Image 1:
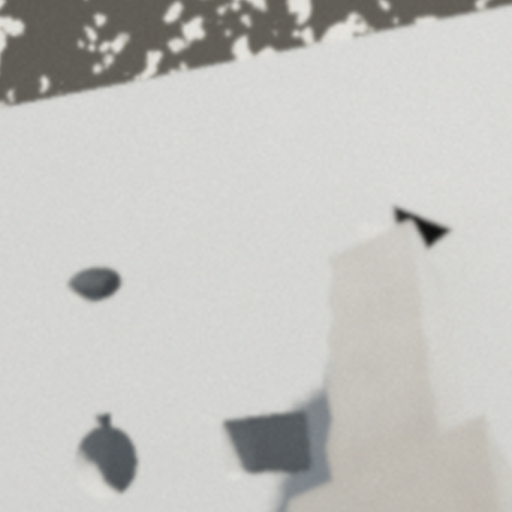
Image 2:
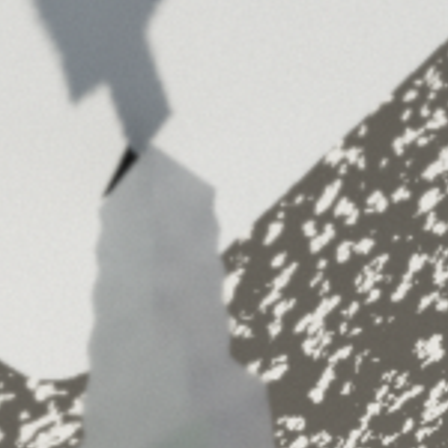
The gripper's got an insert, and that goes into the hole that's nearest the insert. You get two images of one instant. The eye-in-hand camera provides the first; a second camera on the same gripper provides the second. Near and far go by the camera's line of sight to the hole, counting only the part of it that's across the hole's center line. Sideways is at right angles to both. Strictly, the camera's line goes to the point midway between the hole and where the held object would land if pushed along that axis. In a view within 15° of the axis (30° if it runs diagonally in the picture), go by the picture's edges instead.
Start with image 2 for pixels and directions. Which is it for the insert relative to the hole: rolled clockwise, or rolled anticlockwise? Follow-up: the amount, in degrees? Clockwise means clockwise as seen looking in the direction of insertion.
15° anticlockwise

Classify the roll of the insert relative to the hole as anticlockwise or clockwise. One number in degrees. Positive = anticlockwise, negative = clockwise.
15

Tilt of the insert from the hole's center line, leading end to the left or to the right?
right

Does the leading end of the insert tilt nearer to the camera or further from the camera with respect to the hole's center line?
further

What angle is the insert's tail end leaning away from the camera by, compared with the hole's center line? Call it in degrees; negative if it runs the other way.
-31
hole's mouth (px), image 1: (415, 235)
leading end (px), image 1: (384, 236)
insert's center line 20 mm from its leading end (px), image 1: (394, 352)
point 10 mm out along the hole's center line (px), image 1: (379, 225)
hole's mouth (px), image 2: (128, 172)
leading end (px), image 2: (156, 162)
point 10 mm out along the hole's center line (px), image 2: (188, 246)
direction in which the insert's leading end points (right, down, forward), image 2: [0.00, -0.29, 0.96]
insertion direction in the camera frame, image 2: [-0.50, -0.50, 0.71]
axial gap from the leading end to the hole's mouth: 1 mm
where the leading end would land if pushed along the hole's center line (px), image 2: (149, 154)
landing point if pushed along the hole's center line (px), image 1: (388, 237)
